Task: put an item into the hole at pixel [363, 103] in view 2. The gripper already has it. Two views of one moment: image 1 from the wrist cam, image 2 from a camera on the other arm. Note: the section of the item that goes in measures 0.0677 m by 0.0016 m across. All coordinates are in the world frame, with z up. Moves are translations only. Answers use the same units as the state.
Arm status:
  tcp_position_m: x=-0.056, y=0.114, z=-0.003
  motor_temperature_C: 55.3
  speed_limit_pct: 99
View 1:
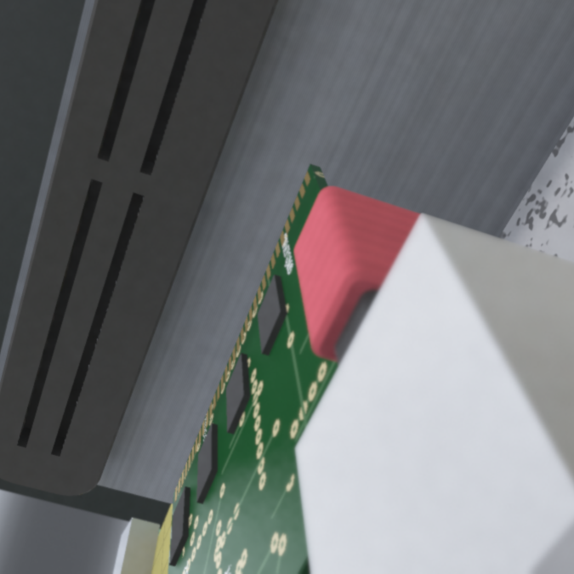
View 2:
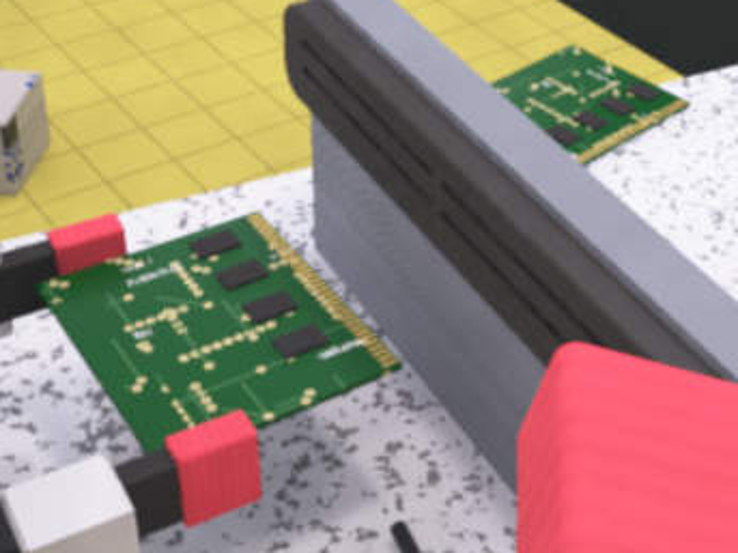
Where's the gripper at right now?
x=-0.056, y=0.114, z=-0.003

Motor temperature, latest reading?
55.3 C
